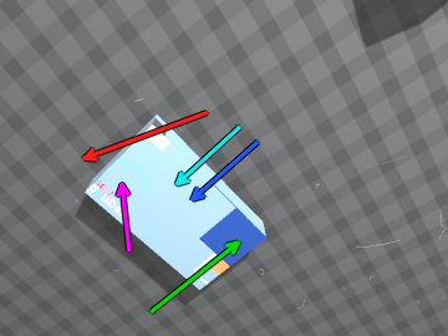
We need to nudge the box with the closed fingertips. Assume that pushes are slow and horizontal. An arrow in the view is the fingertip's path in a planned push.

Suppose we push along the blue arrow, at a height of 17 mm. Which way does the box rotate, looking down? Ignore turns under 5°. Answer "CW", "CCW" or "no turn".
no turn
